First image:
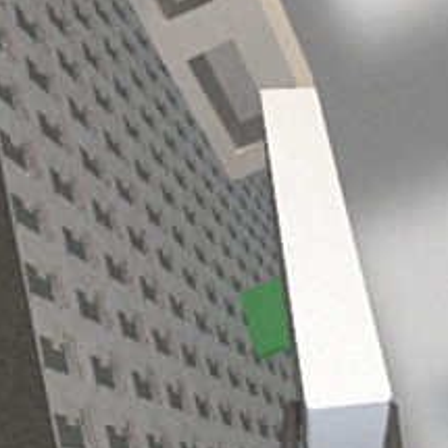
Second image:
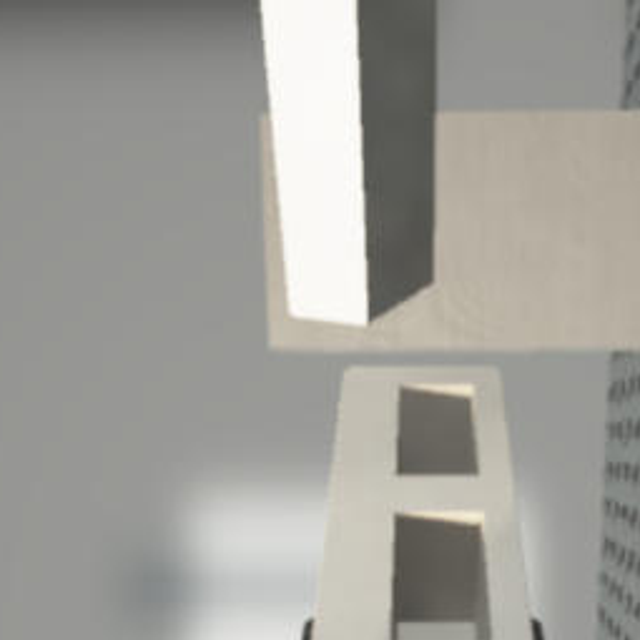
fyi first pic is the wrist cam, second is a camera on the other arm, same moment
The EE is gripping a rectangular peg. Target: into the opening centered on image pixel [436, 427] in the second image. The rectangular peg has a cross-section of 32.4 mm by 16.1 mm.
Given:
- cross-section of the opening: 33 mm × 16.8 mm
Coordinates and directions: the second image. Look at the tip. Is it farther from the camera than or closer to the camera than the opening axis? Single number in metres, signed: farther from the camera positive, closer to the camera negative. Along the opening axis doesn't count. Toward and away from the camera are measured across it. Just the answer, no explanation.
0.0118

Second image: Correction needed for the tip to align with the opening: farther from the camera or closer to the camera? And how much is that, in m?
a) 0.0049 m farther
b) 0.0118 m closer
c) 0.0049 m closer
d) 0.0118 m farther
b

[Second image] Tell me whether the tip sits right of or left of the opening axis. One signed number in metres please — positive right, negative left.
-0.0140

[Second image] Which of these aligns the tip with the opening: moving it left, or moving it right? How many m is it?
0.0140 m right

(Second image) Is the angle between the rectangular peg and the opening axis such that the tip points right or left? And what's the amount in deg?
0°

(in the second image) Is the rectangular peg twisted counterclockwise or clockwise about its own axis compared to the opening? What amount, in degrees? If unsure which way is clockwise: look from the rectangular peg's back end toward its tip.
23° clockwise

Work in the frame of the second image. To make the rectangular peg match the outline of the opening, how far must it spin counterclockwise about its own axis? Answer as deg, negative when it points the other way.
23

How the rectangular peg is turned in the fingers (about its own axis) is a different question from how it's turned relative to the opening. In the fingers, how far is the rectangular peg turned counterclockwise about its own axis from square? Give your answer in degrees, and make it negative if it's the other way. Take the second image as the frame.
-1

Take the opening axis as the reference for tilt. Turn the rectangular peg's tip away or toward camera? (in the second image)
away

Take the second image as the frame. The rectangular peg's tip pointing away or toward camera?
toward

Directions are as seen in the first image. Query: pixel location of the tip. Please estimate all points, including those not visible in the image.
x=289, y=137

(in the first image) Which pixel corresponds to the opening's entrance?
x=234, y=99

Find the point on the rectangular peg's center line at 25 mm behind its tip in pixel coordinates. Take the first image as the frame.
x=298, y=184

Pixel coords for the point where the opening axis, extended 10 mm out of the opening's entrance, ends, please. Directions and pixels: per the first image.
x=233, y=109

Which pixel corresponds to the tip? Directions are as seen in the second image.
x=366, y=300

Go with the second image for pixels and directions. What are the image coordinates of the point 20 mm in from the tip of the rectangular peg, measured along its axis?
x=362, y=189

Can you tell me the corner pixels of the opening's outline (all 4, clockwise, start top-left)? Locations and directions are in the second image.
x=399, y=385, x=472, y=385, x=479, y=475, x=395, y=475

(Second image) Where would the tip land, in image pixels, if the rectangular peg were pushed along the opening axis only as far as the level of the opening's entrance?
x=371, y=397

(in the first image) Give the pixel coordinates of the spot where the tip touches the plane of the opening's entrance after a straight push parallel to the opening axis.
x=288, y=113
